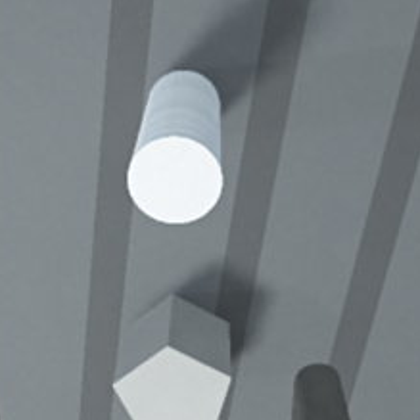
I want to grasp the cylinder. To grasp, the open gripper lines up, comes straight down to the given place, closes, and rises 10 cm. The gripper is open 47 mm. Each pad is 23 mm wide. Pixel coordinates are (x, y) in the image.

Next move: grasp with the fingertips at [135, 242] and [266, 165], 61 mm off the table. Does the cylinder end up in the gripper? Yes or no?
Yes
